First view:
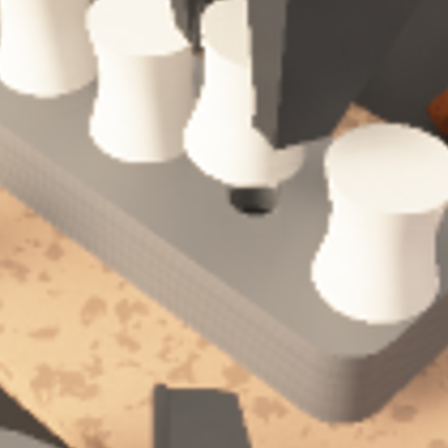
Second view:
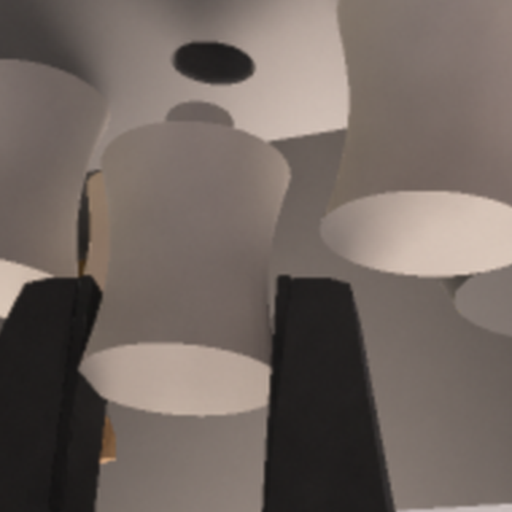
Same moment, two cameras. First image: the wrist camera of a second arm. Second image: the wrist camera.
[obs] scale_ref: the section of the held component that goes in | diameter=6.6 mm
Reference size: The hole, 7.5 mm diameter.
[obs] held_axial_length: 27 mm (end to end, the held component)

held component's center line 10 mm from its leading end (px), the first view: [249, 121]
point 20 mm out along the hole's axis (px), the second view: [189, 258]
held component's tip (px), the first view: [240, 171]

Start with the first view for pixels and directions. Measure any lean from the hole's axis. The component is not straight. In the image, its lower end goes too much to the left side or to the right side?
left
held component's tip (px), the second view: [199, 119]
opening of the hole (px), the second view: [213, 63]
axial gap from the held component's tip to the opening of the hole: 4.9 mm
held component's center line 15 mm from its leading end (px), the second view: [188, 261]
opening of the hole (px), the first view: [254, 196]
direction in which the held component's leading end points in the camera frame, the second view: [-0.04, -0.82, 0.56]
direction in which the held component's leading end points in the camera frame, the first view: [-0.09, 0.72, 0.68]

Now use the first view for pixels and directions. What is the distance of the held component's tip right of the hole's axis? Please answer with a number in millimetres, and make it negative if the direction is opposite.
-2.3

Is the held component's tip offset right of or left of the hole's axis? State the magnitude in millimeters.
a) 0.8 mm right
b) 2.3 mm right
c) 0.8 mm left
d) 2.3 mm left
d

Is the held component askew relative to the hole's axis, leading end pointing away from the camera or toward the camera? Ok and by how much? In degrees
away, 1°
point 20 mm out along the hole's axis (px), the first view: [261, 93]
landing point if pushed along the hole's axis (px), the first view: [239, 195]
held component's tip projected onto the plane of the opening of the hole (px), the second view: [205, 74]

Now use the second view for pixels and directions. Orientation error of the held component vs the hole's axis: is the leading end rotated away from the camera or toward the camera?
away
